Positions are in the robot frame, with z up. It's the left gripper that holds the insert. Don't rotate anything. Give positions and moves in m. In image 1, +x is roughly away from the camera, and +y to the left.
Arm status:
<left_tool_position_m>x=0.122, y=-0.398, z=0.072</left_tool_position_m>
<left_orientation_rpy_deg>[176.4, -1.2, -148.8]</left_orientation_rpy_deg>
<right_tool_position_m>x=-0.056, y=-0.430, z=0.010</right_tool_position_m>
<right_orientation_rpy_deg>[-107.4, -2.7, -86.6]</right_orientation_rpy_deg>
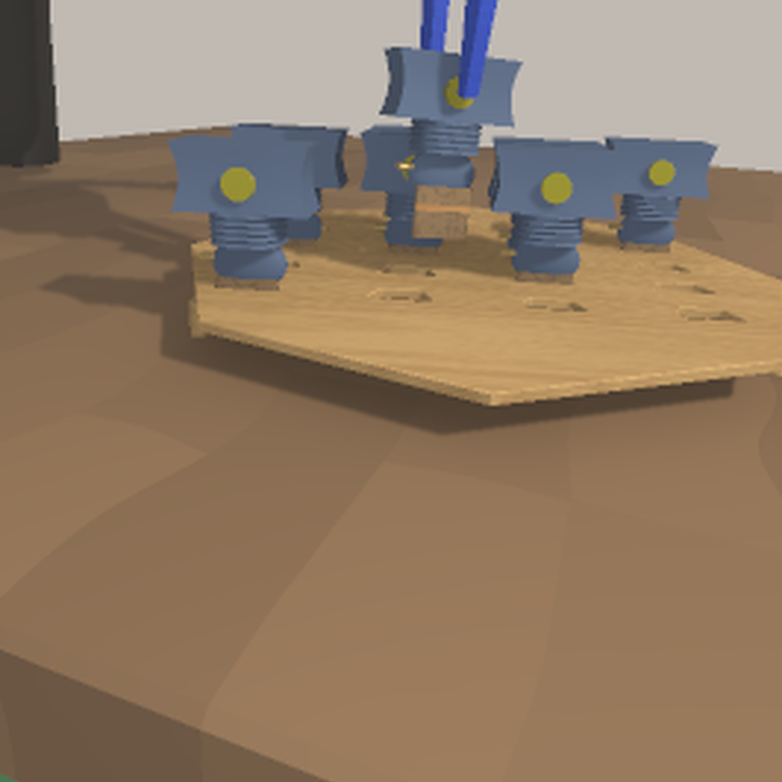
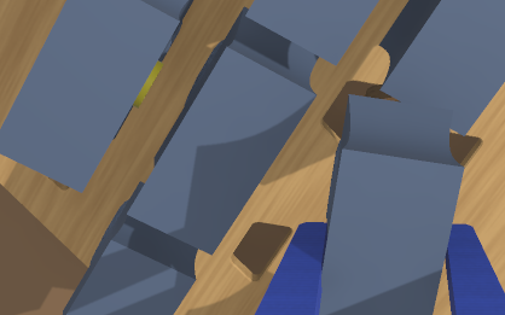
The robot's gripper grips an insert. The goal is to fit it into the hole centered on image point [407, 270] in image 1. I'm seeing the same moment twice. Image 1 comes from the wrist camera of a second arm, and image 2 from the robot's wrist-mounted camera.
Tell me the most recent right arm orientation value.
[-107.4, -2.7, -86.6]
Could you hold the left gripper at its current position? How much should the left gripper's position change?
x=0.000, y=0.000, z=0.000
